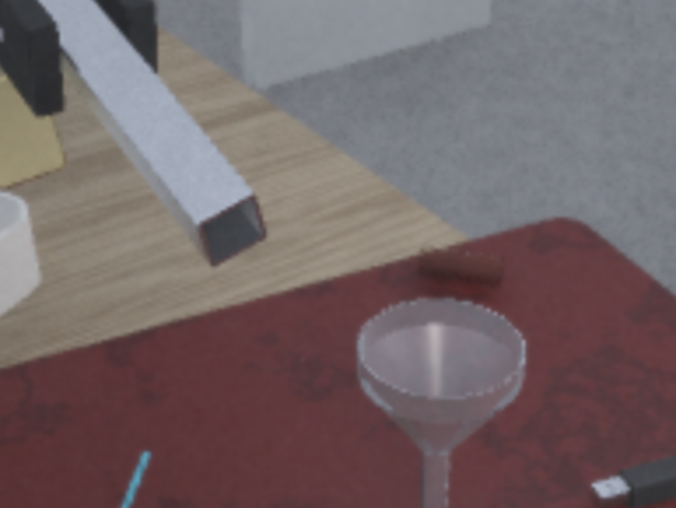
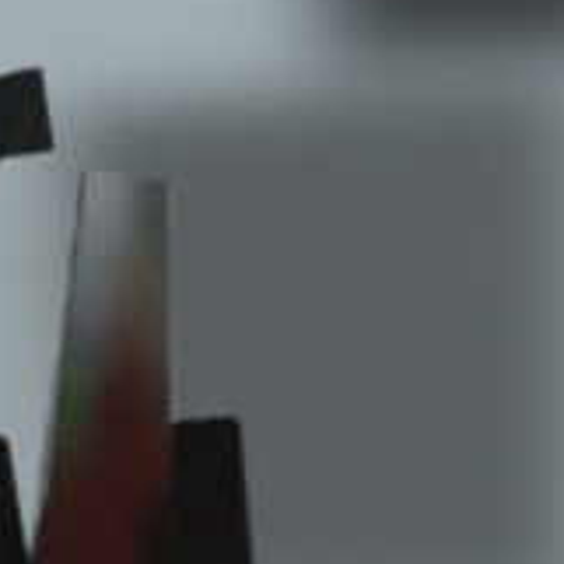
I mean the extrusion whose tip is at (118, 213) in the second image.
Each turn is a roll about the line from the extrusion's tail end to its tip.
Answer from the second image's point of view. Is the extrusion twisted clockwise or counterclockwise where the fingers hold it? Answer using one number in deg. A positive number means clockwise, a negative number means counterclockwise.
15.8
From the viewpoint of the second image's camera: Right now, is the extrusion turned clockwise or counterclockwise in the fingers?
Clockwise
